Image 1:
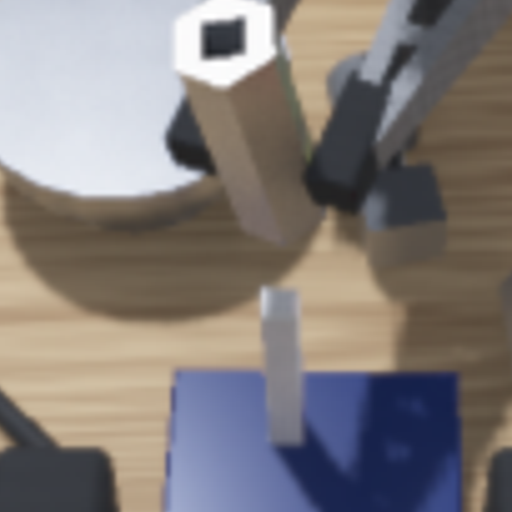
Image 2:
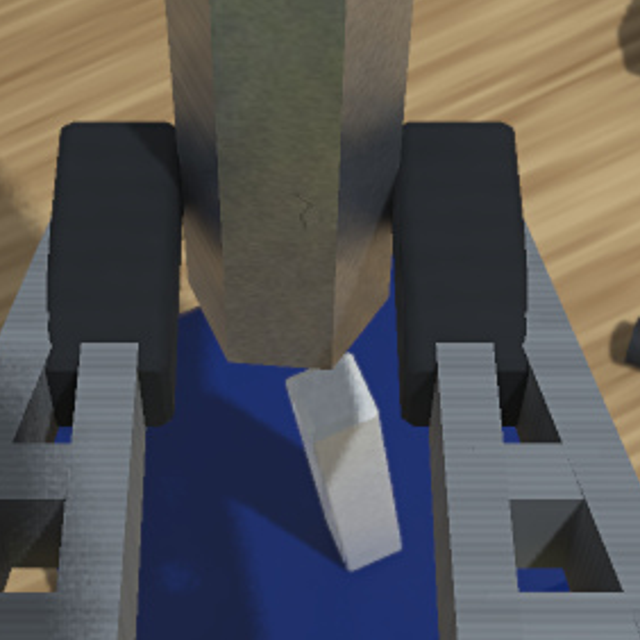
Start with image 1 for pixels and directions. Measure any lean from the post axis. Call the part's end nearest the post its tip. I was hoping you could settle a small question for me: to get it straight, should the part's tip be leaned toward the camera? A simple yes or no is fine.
Yes
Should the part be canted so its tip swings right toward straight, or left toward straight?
Left
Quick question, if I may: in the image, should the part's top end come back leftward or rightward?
It should come back 9° rightward.
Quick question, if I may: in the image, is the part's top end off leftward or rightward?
It is off 9° leftward.
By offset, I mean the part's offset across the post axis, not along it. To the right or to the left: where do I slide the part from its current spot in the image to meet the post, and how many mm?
To the left, 2 mm
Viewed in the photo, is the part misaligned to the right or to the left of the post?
Right
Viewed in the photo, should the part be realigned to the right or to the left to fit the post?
Left
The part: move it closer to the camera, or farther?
Closer
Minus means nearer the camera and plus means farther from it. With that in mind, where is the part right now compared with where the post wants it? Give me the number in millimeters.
+1 mm
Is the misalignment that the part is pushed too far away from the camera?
Yes
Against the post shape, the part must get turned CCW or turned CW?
CW
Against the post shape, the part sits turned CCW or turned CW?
CCW
